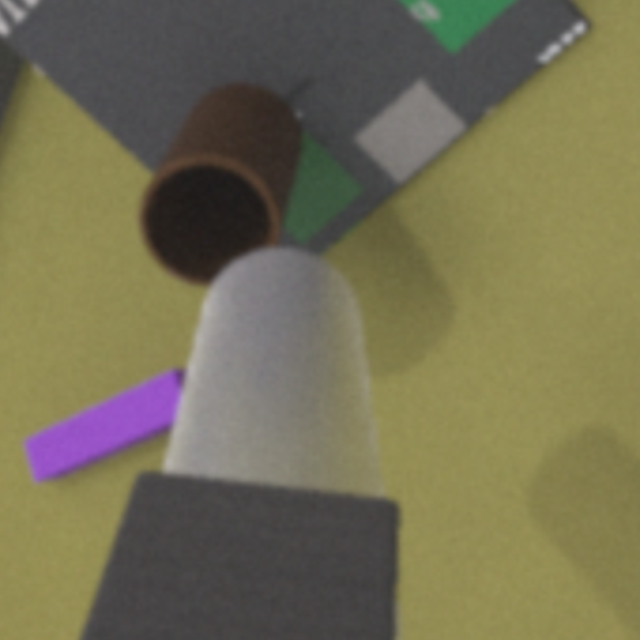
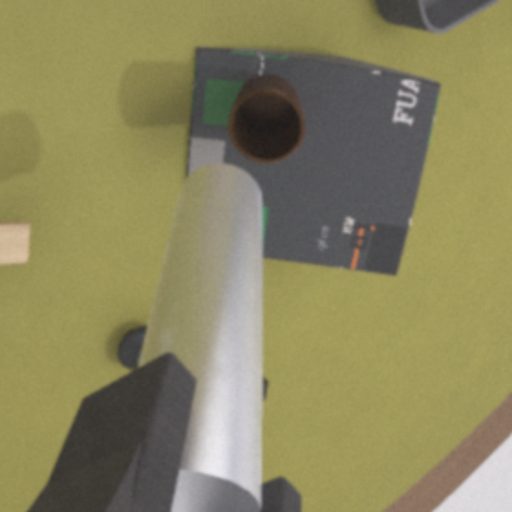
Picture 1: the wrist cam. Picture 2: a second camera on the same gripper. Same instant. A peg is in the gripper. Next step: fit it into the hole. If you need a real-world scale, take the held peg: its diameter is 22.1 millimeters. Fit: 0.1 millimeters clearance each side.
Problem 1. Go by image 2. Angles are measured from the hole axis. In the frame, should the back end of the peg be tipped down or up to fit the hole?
up
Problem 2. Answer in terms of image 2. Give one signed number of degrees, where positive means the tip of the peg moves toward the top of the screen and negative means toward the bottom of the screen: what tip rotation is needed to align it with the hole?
-10
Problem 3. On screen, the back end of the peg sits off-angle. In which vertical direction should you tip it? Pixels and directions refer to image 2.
Up
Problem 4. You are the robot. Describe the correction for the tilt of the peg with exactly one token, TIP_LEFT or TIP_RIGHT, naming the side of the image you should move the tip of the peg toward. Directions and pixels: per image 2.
TIP_RIGHT
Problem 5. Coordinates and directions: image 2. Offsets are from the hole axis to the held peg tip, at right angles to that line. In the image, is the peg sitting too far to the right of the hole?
No
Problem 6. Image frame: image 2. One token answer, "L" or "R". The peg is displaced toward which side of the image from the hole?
L
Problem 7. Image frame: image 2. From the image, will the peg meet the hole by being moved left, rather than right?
No
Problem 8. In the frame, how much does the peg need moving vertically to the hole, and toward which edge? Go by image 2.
12 mm, toward the top edge
